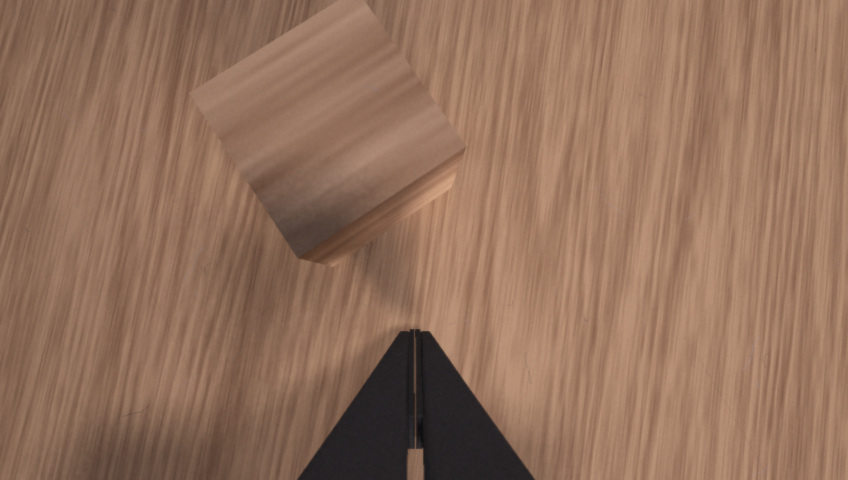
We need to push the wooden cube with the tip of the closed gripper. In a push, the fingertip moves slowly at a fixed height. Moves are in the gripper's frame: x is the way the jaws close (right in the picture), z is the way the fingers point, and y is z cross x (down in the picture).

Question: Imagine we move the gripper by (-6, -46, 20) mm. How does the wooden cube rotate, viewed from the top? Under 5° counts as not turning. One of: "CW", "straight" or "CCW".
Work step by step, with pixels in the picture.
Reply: The push goes from (414, 342) to (393, 177).
In the picture, it goes mostly up.
The center of mass is at (343, 148). Projected to the push's height, it's at (350, 162).
The push's line passes right of the center of mass.
Pushing up, right of the center of mass, turns it counterclockwise.
Answer: CCW
